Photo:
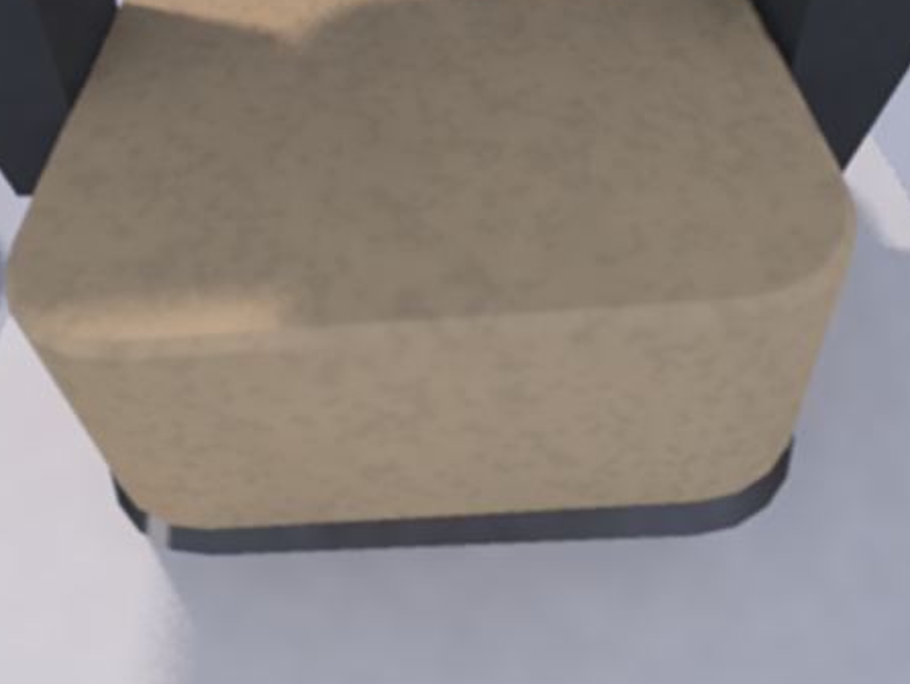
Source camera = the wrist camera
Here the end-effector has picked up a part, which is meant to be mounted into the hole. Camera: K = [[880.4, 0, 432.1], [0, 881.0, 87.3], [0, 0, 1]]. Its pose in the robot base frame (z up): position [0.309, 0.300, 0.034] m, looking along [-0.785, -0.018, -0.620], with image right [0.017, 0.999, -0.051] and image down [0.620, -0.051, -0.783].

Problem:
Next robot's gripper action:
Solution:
It's lined up and straight, so guide it straight in.
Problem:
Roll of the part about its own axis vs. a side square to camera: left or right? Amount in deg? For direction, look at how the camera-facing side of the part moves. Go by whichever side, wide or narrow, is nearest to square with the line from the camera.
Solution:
Left, 4°
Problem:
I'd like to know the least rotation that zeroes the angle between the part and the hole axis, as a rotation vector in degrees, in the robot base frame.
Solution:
[-2, -1, 0]
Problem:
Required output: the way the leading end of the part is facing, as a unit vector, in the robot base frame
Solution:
[-0.02, 0.03, -1.00]
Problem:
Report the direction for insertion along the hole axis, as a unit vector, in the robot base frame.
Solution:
[0.00, 0.00, -1.00]
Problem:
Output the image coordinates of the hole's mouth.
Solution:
(442, 254)
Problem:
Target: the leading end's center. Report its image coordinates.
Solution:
(441, 233)
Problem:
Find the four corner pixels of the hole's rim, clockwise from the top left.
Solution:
(212, 92), (663, 69), (834, 530), (76, 561)
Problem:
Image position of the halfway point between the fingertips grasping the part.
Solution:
(428, 158)
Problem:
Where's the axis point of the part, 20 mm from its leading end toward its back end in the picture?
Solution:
(424, 83)
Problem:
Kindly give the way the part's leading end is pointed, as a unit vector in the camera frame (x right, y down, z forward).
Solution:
[0.08, 0.77, 0.64]
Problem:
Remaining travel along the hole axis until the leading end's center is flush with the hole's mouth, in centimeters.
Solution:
0.3 cm
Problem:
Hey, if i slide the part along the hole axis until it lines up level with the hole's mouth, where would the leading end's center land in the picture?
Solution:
(442, 254)
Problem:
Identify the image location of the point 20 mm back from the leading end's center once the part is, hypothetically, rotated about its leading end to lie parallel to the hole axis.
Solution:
(431, 80)
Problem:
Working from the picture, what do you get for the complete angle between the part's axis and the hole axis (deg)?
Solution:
2°
